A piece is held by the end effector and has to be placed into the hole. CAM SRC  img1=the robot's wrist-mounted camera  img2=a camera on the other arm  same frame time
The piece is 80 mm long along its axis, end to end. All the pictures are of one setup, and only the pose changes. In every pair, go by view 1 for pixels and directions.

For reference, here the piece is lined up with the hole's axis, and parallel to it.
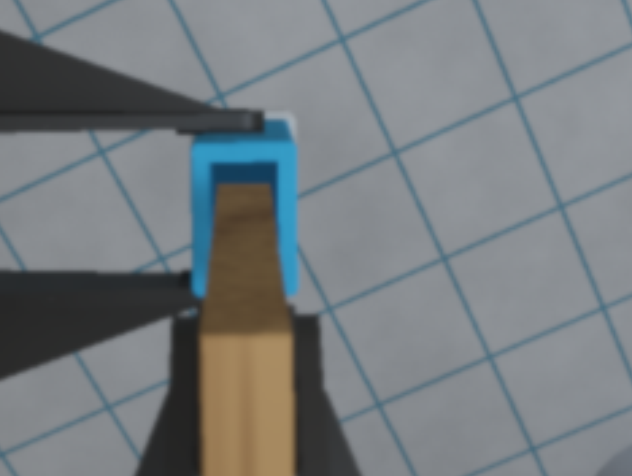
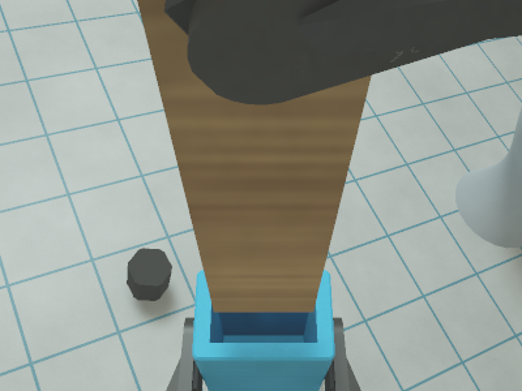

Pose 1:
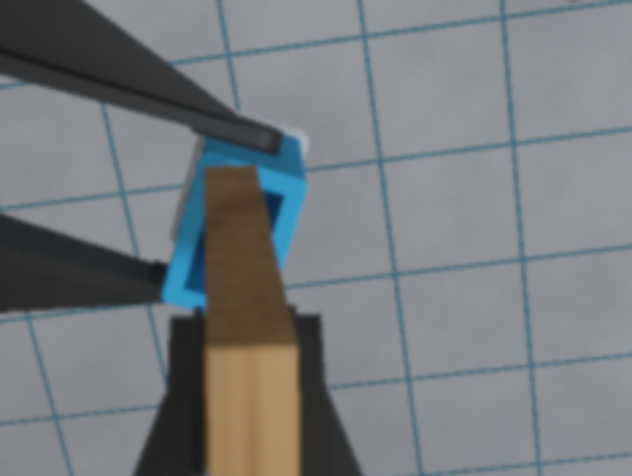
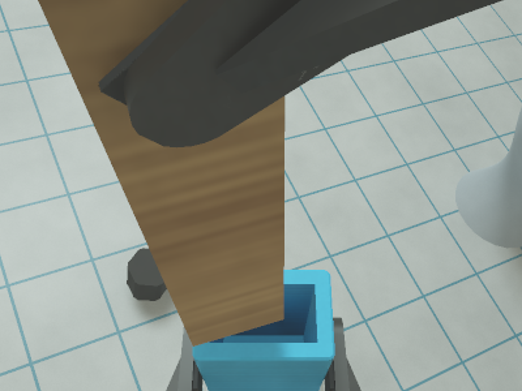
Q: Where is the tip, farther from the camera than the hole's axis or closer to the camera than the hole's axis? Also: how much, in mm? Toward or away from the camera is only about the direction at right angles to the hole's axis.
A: 5.6 mm closer

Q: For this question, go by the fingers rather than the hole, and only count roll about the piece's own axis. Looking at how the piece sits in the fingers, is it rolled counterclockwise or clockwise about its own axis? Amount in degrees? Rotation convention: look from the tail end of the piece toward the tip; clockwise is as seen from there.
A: 0°

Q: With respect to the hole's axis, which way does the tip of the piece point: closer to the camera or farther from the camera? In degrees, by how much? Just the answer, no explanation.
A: 1° farther

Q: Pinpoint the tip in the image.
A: (231, 216)

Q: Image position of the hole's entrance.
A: (233, 242)

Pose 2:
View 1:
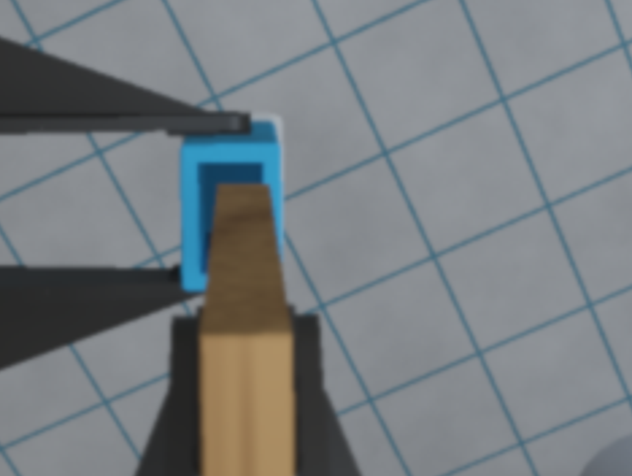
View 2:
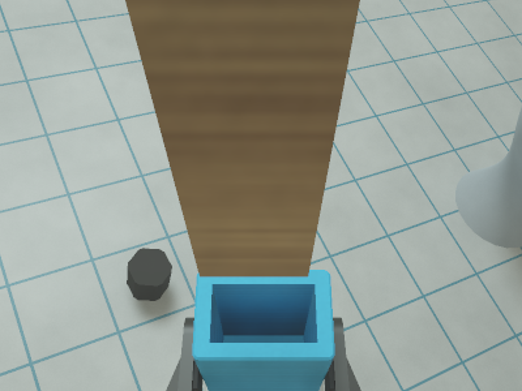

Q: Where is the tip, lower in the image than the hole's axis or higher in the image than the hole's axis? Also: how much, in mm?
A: 1.5 mm higher

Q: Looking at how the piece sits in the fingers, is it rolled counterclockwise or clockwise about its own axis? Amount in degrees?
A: 0°

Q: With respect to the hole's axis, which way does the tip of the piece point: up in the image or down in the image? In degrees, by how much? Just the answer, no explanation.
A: 0°

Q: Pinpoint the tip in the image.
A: (244, 235)

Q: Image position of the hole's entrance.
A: (231, 218)

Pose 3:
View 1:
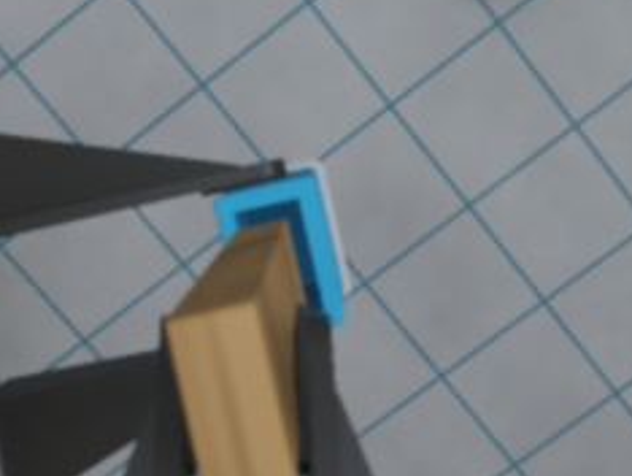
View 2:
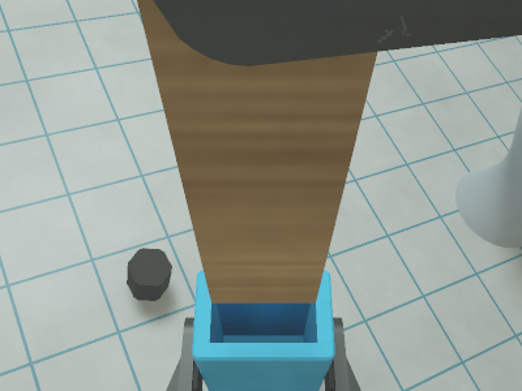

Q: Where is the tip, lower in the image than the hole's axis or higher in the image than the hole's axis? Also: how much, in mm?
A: 0.0 mm

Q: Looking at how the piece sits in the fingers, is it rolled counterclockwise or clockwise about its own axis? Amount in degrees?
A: 12° counterclockwise

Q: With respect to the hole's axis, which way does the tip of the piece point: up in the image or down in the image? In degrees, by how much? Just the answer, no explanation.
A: 0°

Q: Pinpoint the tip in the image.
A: (273, 275)

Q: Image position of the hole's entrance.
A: (279, 261)

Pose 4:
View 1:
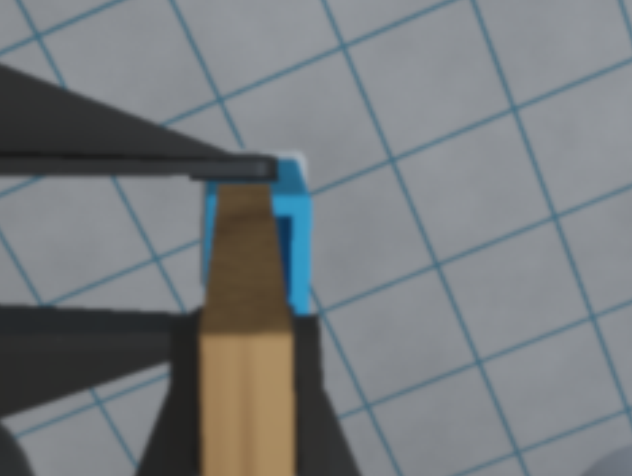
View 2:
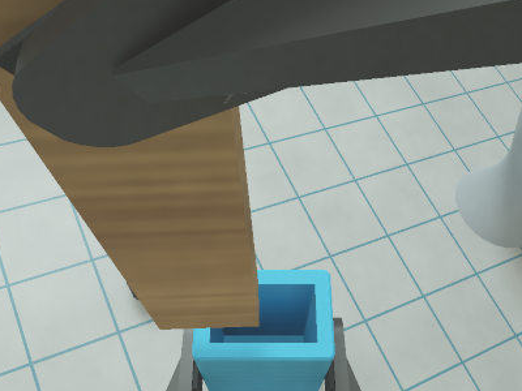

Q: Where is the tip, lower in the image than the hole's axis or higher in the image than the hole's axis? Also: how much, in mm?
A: 8.9 mm higher

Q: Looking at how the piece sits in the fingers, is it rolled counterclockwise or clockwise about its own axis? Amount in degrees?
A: 0°

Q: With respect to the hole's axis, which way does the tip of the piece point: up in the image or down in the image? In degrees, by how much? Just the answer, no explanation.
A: 2° down

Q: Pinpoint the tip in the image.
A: (244, 235)

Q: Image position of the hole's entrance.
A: (257, 272)
